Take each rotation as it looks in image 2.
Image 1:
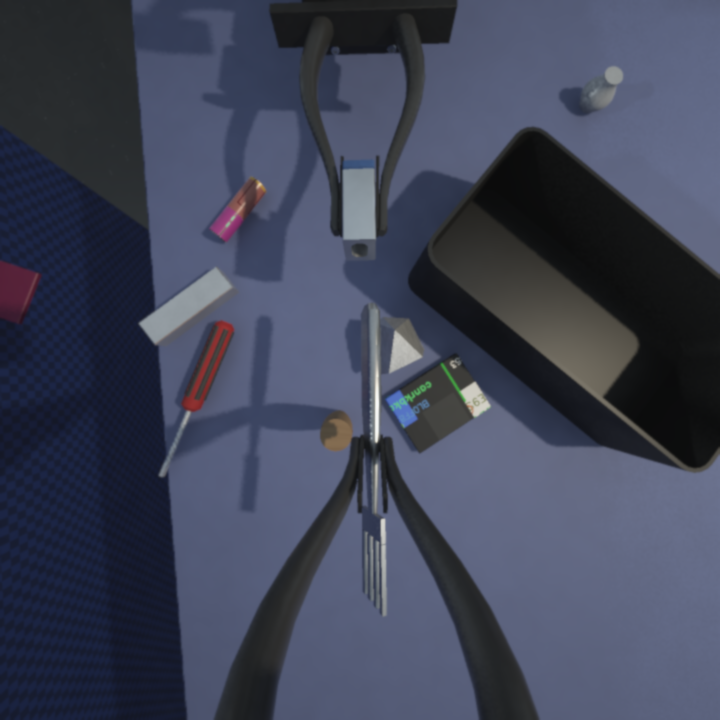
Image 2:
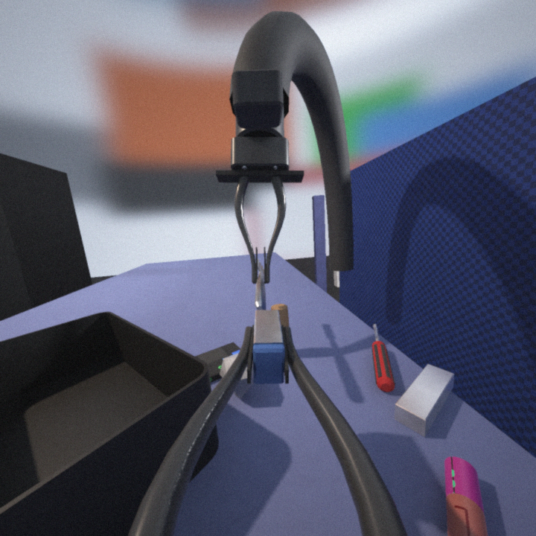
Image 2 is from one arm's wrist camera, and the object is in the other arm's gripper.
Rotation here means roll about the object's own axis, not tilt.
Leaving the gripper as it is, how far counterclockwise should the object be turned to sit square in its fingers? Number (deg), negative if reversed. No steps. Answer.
-28
